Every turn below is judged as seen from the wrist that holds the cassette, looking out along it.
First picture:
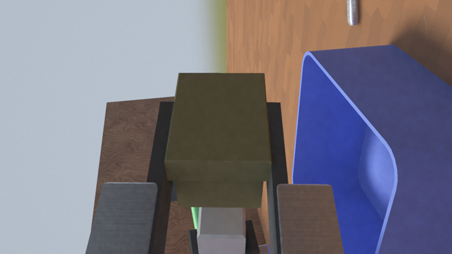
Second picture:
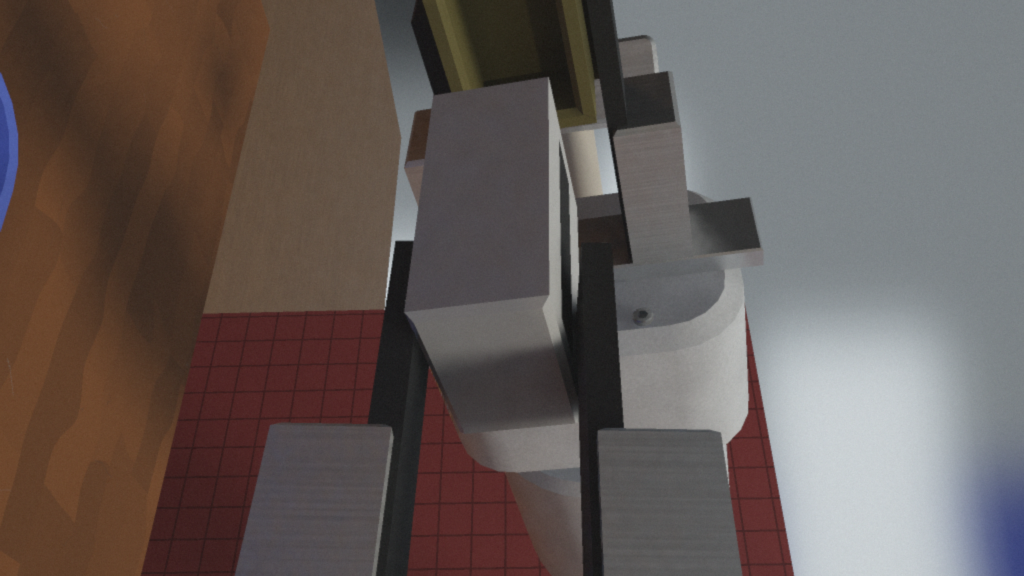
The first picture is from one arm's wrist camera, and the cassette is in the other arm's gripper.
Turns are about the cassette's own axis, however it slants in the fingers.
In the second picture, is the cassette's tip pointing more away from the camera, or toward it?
away

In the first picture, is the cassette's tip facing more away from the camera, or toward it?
toward

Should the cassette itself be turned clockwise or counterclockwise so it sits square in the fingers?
clockwise
